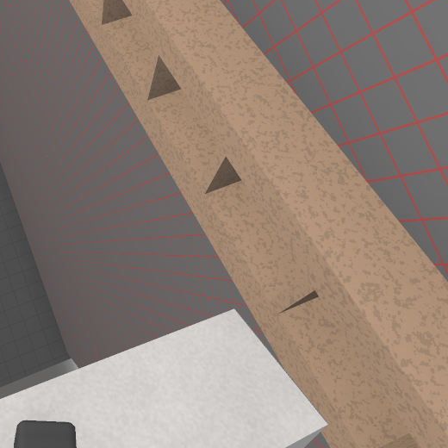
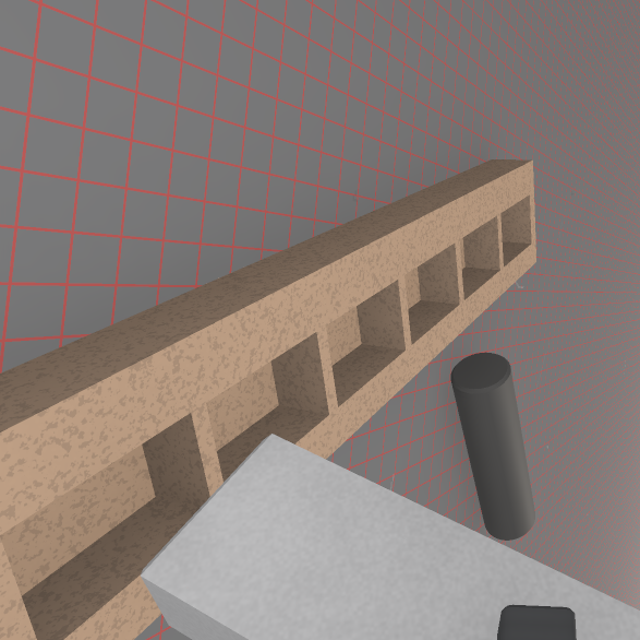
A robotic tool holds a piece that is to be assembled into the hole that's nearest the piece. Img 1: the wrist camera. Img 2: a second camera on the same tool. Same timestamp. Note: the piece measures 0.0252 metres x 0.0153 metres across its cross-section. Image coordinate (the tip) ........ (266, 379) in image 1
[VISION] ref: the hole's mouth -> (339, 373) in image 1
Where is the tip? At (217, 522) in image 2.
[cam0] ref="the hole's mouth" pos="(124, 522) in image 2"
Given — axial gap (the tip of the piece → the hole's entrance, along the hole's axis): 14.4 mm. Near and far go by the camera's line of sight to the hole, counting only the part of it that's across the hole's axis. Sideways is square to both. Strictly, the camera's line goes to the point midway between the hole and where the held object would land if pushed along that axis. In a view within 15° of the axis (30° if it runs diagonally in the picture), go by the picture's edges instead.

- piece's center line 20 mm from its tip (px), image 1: (188, 415)
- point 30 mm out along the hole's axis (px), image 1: (210, 432)
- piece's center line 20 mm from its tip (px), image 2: (325, 580)
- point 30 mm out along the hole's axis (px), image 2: (279, 568)
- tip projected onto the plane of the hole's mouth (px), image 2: (148, 502)
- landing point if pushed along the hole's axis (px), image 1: (325, 352)
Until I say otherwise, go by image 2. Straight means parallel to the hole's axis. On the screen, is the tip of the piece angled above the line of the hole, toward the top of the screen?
Yes
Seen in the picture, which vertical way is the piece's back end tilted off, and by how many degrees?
Down, 10°
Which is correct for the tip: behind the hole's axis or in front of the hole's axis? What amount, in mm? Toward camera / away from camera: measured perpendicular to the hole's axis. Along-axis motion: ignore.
3 mm behind
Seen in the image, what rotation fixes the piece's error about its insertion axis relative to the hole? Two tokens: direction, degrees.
clockwise 16
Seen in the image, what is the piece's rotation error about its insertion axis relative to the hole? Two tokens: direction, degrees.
anticlockwise 16
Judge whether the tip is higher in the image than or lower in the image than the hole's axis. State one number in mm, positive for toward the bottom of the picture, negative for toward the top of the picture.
-3
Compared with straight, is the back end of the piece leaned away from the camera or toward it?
Away from the camera
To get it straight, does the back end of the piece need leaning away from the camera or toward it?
Toward the camera
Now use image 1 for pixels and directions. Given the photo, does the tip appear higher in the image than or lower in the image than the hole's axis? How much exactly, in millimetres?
4 mm higher
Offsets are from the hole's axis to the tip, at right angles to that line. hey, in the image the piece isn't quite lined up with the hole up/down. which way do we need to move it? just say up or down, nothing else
down
